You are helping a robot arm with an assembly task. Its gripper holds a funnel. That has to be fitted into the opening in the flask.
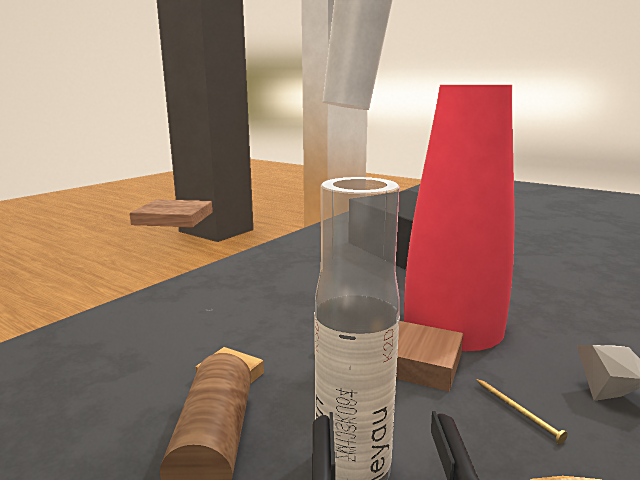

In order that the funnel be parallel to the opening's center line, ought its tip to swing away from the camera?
Yes
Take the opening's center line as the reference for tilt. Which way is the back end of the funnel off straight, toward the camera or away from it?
Away from the camera, by 7°.
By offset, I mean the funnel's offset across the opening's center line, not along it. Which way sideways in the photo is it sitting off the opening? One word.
left
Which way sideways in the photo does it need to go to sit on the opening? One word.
right
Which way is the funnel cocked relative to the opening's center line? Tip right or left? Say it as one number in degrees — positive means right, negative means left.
-9
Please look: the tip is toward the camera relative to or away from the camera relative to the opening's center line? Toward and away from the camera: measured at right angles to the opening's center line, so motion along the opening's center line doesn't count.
Toward
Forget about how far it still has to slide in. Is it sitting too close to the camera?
Yes
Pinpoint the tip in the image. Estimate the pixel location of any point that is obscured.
[345, 105]
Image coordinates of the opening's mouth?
[359, 184]
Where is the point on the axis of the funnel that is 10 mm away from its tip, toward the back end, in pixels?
[354, 55]
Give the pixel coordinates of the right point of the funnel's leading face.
[369, 109]
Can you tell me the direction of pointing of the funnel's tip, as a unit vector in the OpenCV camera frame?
[-0.16, 0.97, 0.20]
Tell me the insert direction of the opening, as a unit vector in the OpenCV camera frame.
[0.00, 0.95, 0.31]
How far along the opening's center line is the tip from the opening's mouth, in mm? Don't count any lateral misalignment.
23 mm
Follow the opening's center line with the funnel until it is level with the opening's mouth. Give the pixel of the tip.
[344, 211]
